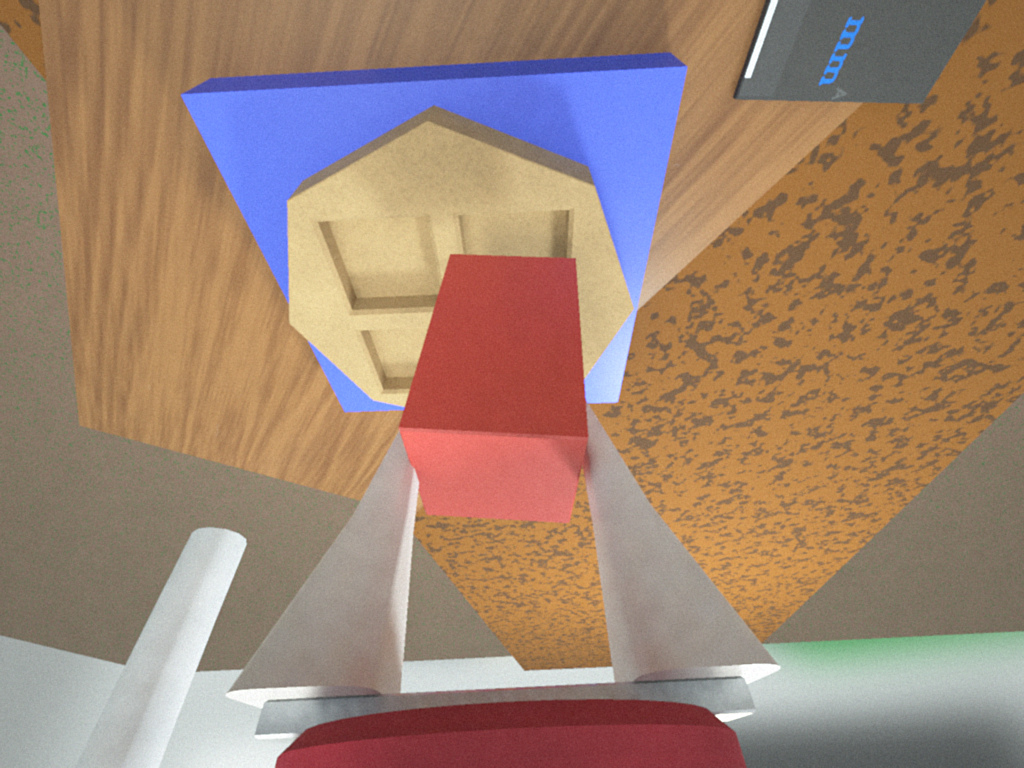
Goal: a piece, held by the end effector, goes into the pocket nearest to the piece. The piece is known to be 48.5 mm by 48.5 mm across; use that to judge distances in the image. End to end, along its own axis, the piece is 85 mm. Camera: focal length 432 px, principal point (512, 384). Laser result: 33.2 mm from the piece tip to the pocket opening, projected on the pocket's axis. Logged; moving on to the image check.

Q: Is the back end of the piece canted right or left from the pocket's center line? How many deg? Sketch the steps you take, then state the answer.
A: Tip at (512, 305)
50 mm back along its center line: (503, 393)
If it were straight, that would be at (514, 393)
The difference has a component of 10.2 px left
At about 2.86 px/mm, that's 10.2 / 2.86 = 3.6 mm
Its back end leans asin(3.6 / 50) = 4° that way, so its tip points right
Answer: 4 deg left
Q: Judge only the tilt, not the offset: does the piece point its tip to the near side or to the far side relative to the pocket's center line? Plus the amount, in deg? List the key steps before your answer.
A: Tip at (512, 305)
50 mm back along its center line: (503, 393)
If it were straight, that would be at (514, 393)
The difference has a component of 0.3 px to the far side
At about 1.9 px/mm, that's 0.3 / 1.9 = 0.2 mm
Its back end leans asin(0.2 / 50) = 0° that way
Answer: 0 deg
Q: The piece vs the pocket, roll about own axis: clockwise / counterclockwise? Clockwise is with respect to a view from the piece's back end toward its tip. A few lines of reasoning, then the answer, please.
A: Across its tip, its midline runs from (457, 303) to (567, 308)
Matched to the pocket, that would run from (458, 305) to (568, 306)
So it's rolled about 3° clockwise
Answer: clockwise
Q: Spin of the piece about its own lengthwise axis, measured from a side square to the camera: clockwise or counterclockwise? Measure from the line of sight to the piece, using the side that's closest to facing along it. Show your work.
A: Across its tip, its midline runs from (457, 303) to (567, 308)
Square to the camera, that would run from (457, 300) to (567, 311)
So it's rolled about 4° counterclockwise
Answer: counterclockwise
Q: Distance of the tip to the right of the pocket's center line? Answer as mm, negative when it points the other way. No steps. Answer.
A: -1.9
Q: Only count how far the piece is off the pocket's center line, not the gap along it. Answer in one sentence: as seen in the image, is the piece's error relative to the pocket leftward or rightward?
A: Its error is leftward.
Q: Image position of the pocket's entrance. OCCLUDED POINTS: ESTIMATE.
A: (515, 263)
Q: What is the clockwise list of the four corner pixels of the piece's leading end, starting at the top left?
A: (452, 254), (573, 258), (563, 348), (462, 344)
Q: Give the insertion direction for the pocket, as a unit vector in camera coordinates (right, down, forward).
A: [-0.01, -0.73, 0.68]
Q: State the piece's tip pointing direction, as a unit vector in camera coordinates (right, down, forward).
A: [0.06, -0.73, 0.68]
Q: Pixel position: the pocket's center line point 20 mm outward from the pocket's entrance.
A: (516, 288)
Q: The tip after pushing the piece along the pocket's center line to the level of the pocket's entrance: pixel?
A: (511, 263)
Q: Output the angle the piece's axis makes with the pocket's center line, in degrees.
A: 4
